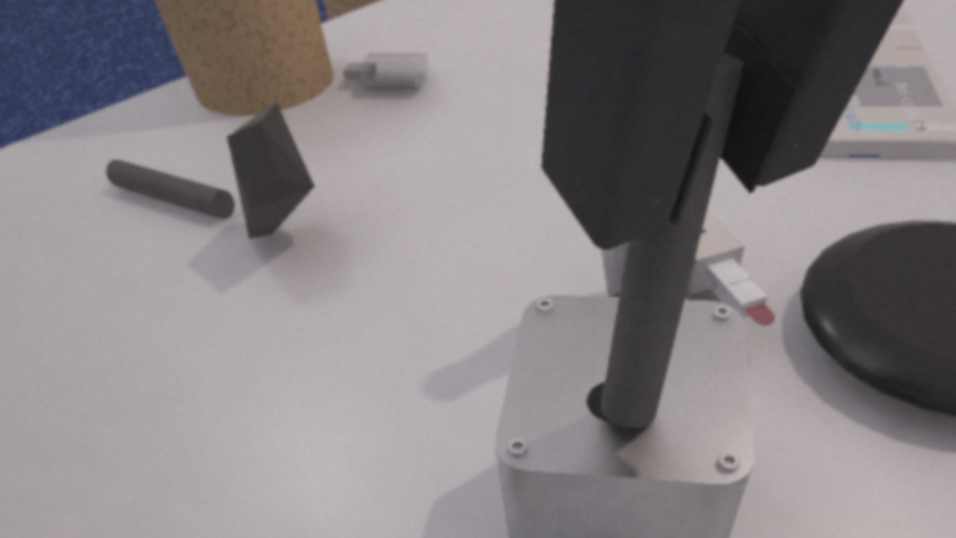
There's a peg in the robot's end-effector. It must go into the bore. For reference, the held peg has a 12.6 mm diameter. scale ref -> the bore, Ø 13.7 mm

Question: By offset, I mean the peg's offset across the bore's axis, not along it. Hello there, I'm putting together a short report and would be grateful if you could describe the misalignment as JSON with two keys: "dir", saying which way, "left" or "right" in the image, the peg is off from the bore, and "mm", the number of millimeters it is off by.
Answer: {"dir": "right", "mm": 2.9}

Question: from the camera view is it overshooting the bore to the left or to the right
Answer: to the right

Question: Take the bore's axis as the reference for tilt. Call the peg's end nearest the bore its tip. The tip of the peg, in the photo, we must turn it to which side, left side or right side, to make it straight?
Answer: right

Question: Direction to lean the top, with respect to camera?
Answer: Toward the camera.

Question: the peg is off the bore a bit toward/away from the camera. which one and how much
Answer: toward, 3.8 mm

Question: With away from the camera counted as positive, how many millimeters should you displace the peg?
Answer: 3.8 mm

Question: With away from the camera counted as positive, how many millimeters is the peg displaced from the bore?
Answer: -3.8 mm
